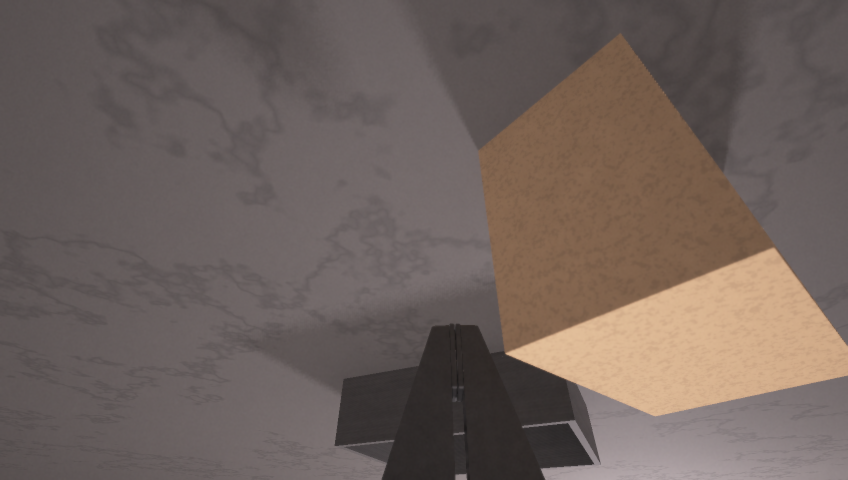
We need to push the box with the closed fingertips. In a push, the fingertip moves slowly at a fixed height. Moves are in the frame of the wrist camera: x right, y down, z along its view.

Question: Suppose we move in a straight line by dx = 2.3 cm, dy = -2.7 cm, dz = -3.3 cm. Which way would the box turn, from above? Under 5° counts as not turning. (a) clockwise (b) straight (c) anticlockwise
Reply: a

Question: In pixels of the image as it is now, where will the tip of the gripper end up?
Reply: [557, 254]

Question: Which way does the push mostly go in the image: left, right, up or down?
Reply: right

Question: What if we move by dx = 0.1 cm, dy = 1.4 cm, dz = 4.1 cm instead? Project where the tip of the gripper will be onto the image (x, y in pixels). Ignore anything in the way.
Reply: [448, 343]

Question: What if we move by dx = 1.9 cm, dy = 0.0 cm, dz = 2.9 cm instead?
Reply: [495, 315]

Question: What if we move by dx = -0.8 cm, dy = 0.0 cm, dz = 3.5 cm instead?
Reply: [429, 312]

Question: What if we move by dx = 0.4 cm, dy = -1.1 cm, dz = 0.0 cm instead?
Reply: [466, 298]

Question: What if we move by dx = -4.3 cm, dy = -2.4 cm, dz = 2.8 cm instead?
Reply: [340, 256]

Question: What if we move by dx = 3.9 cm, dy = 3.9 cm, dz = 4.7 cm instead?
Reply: [534, 394]

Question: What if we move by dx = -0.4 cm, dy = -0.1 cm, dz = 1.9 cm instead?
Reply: [439, 316]
